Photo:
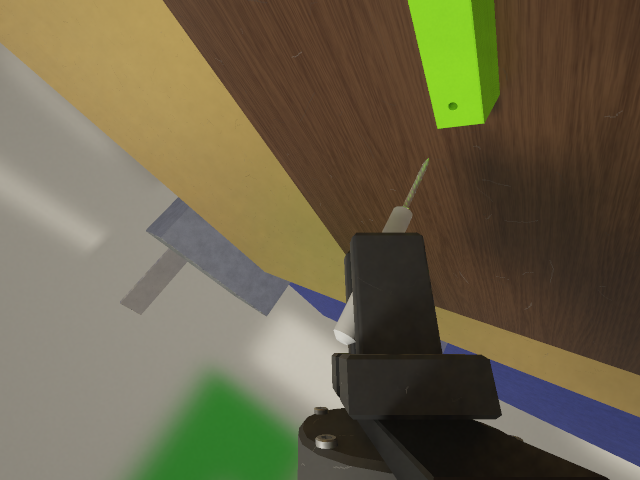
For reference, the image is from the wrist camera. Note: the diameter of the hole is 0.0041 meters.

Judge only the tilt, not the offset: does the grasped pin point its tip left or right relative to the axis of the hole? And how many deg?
4° left
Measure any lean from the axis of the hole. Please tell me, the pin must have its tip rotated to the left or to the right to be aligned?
To the right.
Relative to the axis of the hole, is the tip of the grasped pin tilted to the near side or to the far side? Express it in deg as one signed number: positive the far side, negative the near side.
4
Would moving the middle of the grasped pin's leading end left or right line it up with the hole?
Left
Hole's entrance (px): (452, 106)
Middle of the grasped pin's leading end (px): (428, 158)
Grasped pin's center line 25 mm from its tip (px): (408, 200)
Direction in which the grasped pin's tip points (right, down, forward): [0.48, -0.78, 0.40]
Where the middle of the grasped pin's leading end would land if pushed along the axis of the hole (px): (457, 109)
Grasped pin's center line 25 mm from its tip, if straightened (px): (403, 200)
